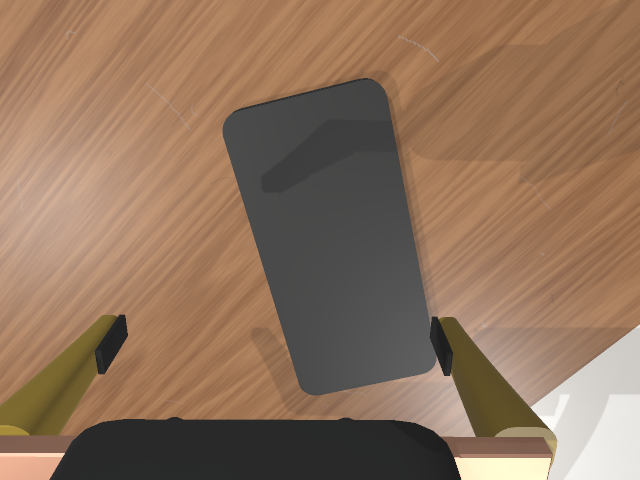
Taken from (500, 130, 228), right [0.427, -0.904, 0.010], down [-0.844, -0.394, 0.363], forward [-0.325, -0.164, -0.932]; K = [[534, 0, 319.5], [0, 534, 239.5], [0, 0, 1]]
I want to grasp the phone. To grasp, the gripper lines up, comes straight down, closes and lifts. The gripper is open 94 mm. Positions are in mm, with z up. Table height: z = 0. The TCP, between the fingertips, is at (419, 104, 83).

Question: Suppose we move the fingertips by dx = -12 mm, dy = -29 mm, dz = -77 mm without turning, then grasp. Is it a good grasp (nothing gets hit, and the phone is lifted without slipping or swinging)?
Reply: Yes

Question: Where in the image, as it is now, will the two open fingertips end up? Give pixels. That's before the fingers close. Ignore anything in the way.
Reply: (234, 284) and (438, 285)

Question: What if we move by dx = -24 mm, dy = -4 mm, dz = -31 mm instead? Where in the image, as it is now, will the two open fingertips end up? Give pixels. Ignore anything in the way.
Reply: (143, 336) and (391, 337)

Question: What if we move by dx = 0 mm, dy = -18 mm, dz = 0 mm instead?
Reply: (181, 346) and (478, 348)

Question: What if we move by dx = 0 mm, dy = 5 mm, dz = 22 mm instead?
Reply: (82, 360) and (431, 361)

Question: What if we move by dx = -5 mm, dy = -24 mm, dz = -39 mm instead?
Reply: (217, 305) and (458, 307)

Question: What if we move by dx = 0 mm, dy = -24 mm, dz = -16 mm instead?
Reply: (210, 326) and (481, 328)

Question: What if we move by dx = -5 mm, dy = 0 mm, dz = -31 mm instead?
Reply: (149, 293) and (405, 294)

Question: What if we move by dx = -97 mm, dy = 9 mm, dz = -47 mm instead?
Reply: (75, 435) and (286, 436)
